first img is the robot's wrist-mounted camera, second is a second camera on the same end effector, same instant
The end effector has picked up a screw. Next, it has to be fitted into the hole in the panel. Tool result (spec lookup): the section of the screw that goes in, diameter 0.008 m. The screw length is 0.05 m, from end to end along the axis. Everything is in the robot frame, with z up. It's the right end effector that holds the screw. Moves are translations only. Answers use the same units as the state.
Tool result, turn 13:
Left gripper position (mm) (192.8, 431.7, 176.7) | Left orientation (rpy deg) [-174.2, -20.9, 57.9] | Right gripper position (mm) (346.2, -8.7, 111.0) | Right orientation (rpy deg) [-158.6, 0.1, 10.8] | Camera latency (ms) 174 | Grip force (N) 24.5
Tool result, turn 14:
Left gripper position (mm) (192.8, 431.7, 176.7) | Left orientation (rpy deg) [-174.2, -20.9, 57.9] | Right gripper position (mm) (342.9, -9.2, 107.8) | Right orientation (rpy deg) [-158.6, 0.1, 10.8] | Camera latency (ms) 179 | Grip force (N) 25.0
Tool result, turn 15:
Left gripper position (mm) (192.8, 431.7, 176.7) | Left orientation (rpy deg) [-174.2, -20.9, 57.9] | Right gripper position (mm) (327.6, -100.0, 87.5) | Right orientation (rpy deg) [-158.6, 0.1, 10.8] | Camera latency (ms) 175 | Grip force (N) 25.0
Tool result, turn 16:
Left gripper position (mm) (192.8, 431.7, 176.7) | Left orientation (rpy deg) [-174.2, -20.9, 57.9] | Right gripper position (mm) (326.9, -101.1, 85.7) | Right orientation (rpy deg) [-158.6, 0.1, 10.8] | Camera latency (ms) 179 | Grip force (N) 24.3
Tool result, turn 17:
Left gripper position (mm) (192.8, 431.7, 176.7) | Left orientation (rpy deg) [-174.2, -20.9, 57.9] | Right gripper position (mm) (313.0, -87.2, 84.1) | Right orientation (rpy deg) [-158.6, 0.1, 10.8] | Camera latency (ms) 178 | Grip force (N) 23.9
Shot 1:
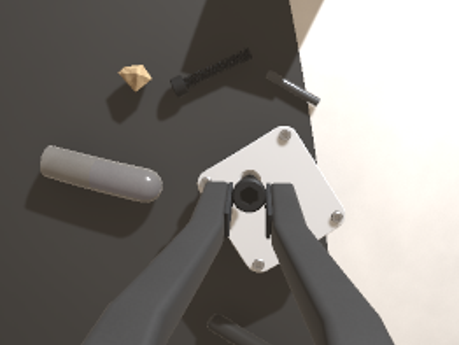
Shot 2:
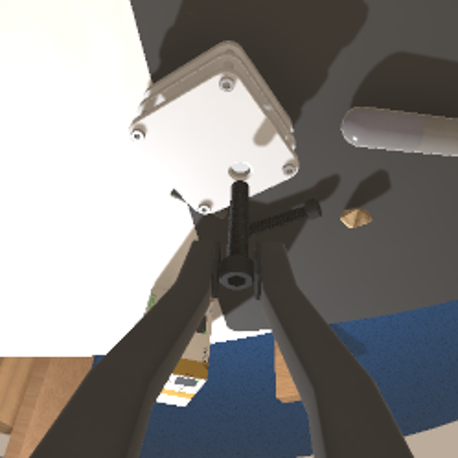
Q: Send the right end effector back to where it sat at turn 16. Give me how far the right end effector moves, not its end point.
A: (13.9, -13.9, 1.6)
